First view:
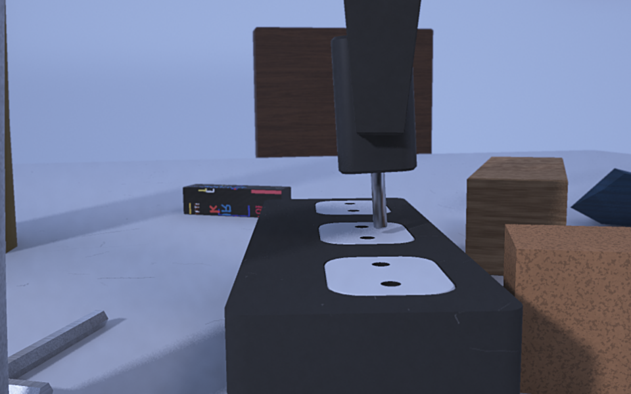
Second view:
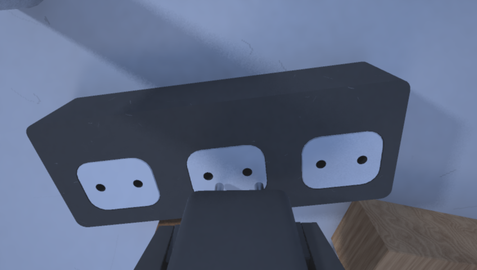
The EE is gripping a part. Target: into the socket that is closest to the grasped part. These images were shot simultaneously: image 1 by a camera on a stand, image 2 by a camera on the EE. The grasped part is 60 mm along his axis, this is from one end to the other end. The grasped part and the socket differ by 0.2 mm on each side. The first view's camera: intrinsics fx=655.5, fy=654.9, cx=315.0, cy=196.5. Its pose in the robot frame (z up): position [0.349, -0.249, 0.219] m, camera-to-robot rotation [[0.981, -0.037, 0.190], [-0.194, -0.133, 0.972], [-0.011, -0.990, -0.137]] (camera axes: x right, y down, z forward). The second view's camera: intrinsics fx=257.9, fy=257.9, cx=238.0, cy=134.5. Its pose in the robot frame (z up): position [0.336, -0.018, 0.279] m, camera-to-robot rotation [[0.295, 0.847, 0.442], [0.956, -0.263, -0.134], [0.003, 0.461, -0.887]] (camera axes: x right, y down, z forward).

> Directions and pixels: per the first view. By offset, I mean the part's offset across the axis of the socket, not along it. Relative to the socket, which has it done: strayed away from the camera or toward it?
away
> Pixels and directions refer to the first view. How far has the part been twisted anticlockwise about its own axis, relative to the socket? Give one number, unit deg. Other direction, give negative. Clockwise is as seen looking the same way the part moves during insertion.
-6
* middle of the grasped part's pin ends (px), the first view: [379, 222]
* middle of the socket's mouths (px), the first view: [364, 232]
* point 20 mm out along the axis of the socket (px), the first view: [364, 171]
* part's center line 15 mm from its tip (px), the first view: [377, 178]
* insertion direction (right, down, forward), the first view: [0.01, 0.99, 0.14]
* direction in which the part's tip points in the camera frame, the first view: [0.06, 0.99, 0.15]
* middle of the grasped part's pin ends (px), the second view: [239, 185]
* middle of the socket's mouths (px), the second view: [227, 174]
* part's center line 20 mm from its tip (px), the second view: [238, 214]
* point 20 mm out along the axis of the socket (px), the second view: [225, 203]
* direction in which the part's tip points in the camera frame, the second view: [0.01, -0.41, 0.91]
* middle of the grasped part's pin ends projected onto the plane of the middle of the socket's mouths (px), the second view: [239, 182]
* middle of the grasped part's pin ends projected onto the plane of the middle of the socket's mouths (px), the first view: [379, 229]
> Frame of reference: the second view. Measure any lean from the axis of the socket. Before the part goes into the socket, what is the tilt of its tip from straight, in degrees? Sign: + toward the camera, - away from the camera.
-3°
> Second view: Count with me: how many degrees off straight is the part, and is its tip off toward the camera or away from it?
3 degrees, away from the camera.
